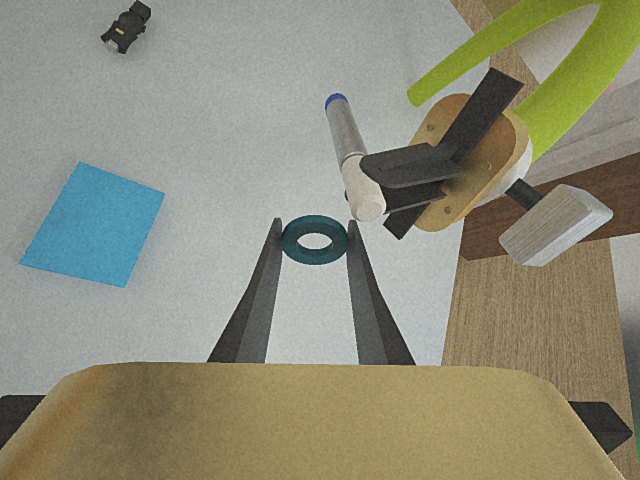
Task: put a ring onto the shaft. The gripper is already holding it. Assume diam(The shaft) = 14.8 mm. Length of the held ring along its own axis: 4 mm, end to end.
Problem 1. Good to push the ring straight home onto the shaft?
No. Swing the ring's tail end 5 degrees right, pivoting on its leading end. Move the ring 0.0247 m right and 0.0073 m closer to the camera. Then push it straight on.
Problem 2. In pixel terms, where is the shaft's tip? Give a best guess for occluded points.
[369, 212]
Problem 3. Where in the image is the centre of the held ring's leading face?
[314, 237]
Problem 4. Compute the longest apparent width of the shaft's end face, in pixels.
27
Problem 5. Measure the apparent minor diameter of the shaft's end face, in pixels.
19
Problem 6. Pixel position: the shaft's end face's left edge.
[356, 214]
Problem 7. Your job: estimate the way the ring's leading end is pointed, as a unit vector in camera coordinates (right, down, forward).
[0.00, -0.76, 0.65]
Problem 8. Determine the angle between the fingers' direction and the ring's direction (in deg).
17
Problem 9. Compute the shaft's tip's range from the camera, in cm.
11.6 cm
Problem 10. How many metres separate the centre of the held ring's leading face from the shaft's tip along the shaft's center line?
0.0014 m
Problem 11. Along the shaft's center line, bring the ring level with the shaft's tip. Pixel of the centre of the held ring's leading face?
[314, 235]
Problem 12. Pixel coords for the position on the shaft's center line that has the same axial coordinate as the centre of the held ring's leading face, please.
[370, 214]
